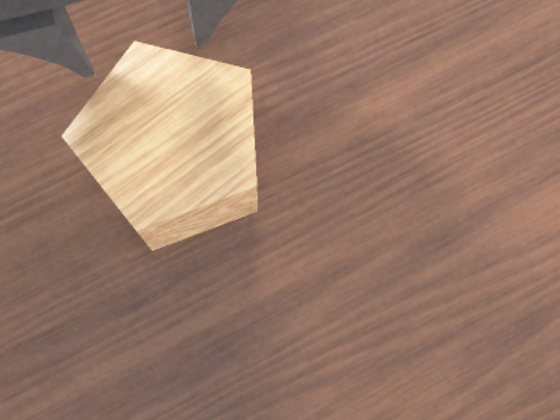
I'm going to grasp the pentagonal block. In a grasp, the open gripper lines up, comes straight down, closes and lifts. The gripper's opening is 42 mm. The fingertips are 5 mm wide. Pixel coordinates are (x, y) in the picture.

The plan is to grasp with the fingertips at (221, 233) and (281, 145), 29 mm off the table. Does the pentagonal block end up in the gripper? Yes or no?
No
